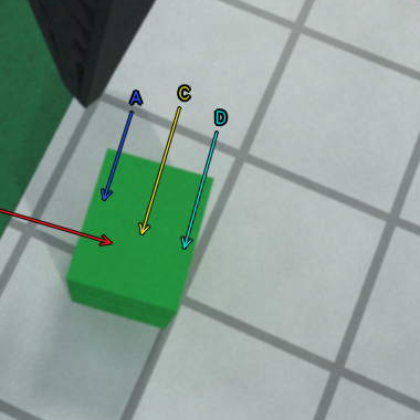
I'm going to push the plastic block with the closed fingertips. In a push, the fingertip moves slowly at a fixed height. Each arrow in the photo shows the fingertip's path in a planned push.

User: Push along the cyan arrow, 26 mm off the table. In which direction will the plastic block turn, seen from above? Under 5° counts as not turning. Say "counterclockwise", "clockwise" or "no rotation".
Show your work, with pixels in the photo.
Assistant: The push goes from (216, 132) to (184, 247).
In the photo, it goes mostly down.
The center of mass is at (138, 244). Projected to the push's height, it's at (139, 238).
The push's line passes right of the center of mass.
Pushing down, right of the center of mass, turns it clockwise.
Answer: clockwise
